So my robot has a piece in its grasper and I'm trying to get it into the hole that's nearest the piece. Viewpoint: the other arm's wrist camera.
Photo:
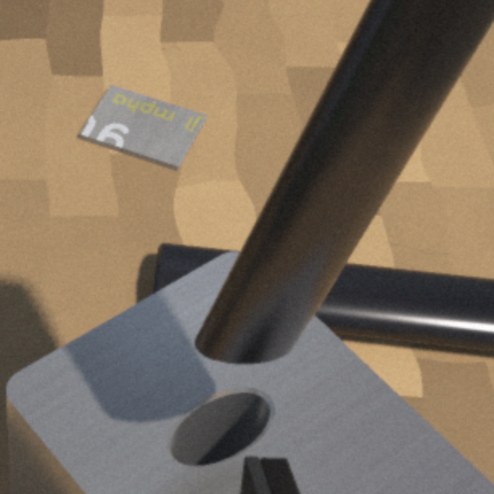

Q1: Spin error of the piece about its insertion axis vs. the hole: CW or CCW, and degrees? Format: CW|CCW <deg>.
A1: CW 12
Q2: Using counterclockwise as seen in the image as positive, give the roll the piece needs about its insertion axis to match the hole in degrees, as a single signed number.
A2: 12
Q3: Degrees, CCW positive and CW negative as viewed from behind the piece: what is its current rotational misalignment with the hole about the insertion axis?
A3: -12°
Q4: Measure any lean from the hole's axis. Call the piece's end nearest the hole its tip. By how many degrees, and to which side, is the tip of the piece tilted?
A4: 11° to the left
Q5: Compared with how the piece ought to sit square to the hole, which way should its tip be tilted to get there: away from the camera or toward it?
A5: Away from the camera
